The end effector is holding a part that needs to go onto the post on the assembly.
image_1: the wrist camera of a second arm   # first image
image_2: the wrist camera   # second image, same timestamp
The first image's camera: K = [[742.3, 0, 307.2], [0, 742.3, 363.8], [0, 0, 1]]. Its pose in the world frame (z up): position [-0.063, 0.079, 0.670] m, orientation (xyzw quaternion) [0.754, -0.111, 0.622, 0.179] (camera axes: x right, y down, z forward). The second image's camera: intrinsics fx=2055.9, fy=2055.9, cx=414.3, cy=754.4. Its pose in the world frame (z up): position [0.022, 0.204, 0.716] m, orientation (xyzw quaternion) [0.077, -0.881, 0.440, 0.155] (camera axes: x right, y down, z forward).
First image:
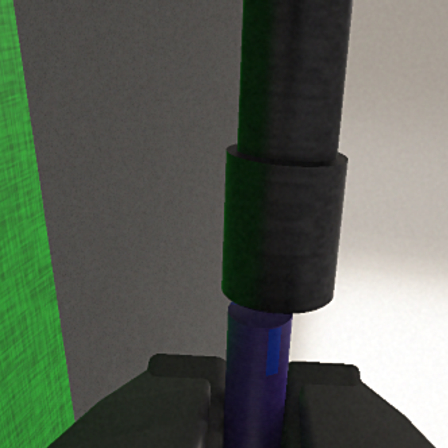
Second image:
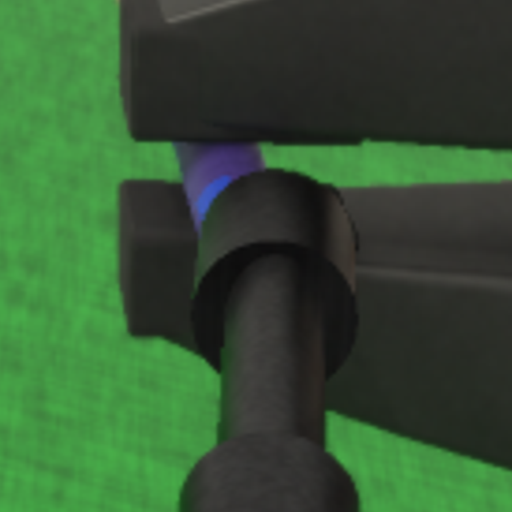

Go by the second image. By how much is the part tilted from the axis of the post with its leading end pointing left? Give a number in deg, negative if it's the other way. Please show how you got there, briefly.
Leading end at (276, 242)
30 mm back along its center line: (272, 416)
If it were straight, that would be at (339, 418)
The difference has a component of 62.7 px left
At about 15.26 px/mm, that's 62.7 / 15.26 = 4.1 mm
Its back end leans asin(4.1 / 30) = 8° that way, so its leading end points right
=> -8
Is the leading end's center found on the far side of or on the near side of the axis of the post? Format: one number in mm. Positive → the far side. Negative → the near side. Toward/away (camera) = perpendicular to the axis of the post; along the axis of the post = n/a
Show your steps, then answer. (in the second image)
The second image: leading end at (276, 242), post at (248, 246)
The first image: leading end at (277, 293), post at (260, 310)
Let g be the gap along the axis, d the offset away from the second image's camera, and s the offset to the right in the second image
s ≈ 2.2 mm
In the second image it looks 0.4 mm out along the axis: 0.39 g + 0.92 d - 0.02 s = 0.4
In the first image it looks 2.0 mm out along the axis: 0.86 g - 0.19 d - 0.48 s = 2.0
Solving: g = 3.3 mm, d = -0.9 mm
=> -0.9
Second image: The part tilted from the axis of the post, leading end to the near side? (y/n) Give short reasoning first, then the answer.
Leading end at (276, 242)
30 mm back along its center line: (272, 416)
If it were straight, that would be at (339, 418)
The difference has a component of 20.7 px to the near side
At about 13.69 px/mm, that's 20.7 / 13.69 = 1.5 mm
Its back end leans asin(1.5 / 30) = 3° that way, so its leading end points to the far side
=> no
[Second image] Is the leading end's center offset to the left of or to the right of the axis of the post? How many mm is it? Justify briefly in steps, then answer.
Leading end at (276, 242), post at (248, 246)
Gap along the axis ≈ 3.3 mm
Pushed straight on, it lands at (271, 226)
Its miss has a component of 27.8 px right
Scale that way ≈ 12.72 px/mm
Offset = 27.8 / 12.72 = 2.2 mm
=> right, 2.2 mm
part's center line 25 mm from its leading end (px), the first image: (295, 37)
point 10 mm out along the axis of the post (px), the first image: (265, 227)
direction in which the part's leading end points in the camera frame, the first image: [-0.08, 0.89, 0.44]
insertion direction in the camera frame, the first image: [-0.09, 0.82, 0.57]
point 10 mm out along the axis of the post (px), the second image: (265, 297)
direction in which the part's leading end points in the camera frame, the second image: [-0.04, -0.58, 0.81]
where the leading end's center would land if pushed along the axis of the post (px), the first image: (275, 319)
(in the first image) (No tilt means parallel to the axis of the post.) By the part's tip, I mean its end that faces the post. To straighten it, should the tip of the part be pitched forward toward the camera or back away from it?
The tip should be pitched back away from the camera.
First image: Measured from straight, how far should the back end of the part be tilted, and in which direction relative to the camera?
8°, toward the camera
